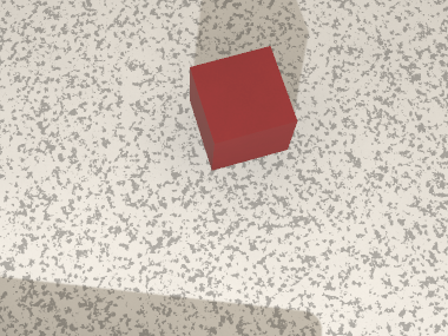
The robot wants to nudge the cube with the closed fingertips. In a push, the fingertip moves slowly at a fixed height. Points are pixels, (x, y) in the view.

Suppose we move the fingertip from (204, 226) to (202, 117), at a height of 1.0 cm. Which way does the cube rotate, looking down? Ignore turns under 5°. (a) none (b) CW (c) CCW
b
